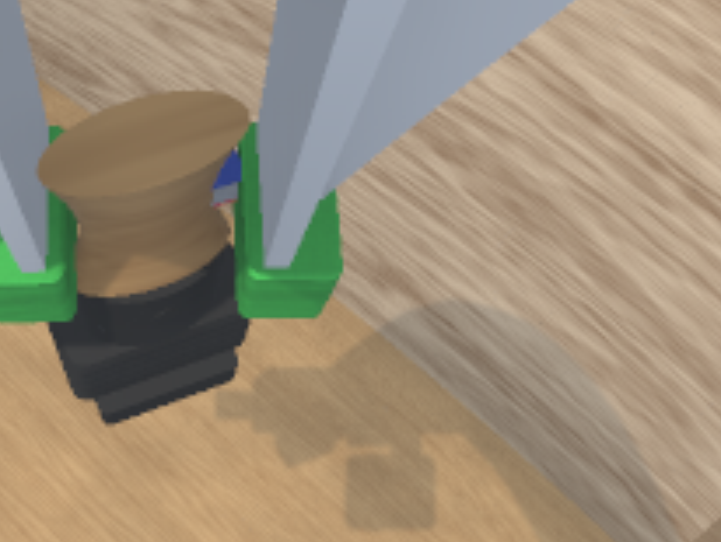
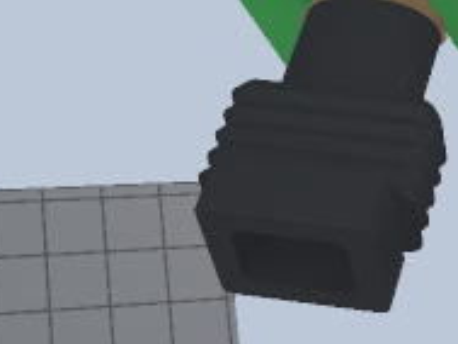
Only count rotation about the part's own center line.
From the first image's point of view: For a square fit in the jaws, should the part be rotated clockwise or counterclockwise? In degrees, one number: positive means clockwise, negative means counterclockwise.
20

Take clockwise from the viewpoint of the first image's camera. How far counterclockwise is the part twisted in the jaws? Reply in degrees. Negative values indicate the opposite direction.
20

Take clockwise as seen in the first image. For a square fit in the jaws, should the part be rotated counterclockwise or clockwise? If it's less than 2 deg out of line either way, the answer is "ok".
clockwise
